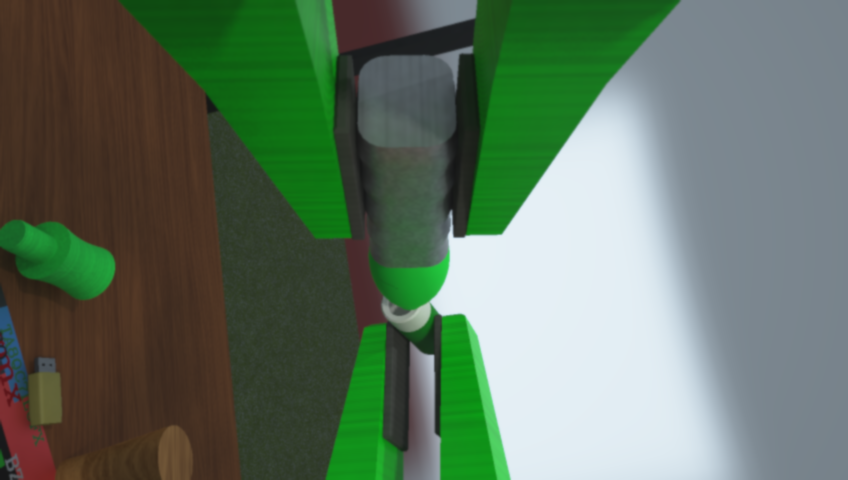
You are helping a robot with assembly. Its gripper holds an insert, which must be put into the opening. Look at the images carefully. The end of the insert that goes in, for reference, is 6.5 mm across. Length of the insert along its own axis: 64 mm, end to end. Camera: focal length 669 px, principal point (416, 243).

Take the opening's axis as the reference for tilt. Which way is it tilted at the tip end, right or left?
left
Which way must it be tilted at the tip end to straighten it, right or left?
right
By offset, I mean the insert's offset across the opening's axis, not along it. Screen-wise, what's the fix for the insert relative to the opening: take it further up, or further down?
Take it further up on the screen.
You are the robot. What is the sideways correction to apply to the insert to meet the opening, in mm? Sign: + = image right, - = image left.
-3 mm
